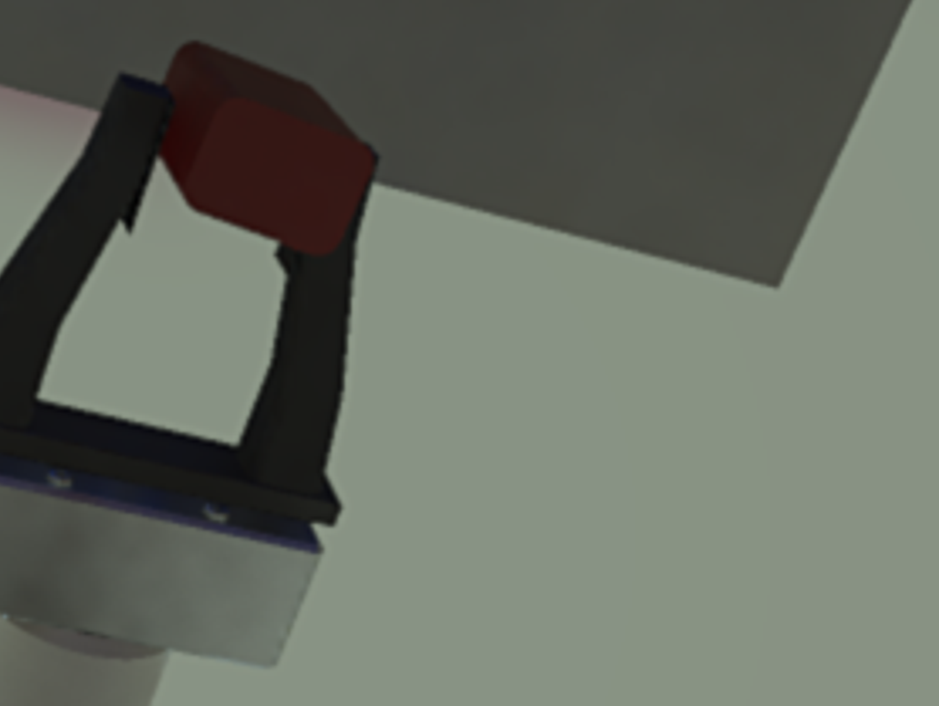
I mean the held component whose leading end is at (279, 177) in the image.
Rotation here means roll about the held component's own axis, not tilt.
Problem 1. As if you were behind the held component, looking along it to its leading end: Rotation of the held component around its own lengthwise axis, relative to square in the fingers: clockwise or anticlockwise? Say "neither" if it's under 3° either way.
Anticlockwise
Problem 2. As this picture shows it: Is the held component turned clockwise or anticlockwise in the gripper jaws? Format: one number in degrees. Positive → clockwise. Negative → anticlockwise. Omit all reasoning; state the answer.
5
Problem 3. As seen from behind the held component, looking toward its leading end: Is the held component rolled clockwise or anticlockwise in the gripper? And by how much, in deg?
5° anticlockwise
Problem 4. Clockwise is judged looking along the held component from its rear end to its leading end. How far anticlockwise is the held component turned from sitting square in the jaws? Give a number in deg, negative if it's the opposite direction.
5
